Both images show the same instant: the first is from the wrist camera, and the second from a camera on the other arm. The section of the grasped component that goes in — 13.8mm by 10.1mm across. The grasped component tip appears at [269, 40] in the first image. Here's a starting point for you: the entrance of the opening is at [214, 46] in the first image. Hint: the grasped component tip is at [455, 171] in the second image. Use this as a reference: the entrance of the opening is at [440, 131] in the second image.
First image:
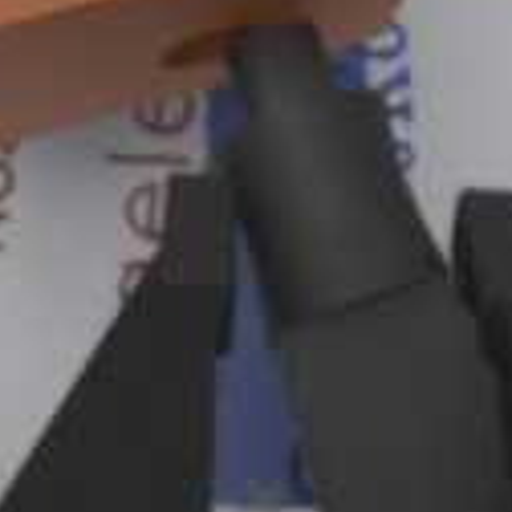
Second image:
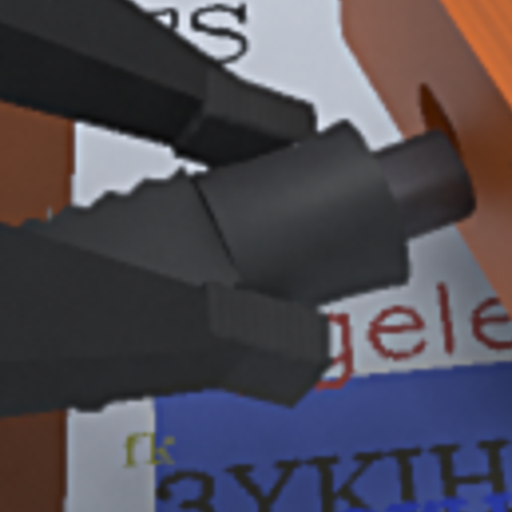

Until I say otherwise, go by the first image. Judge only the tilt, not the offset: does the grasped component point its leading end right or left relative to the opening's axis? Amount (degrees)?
Right, 0.1 deg
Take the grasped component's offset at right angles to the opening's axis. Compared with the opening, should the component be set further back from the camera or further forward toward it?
Further forward
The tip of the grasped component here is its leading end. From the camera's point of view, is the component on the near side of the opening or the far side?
The far side.
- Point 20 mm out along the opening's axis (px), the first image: [258, 191]
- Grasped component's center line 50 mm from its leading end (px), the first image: [404, 444]
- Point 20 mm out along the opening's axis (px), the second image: [312, 176]
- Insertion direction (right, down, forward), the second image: [0.90, -0.34, 0.27]
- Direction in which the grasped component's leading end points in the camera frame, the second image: [0.90, -0.34, 0.26]
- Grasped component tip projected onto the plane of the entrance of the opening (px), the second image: [463, 168]
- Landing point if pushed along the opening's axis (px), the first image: [266, 31]
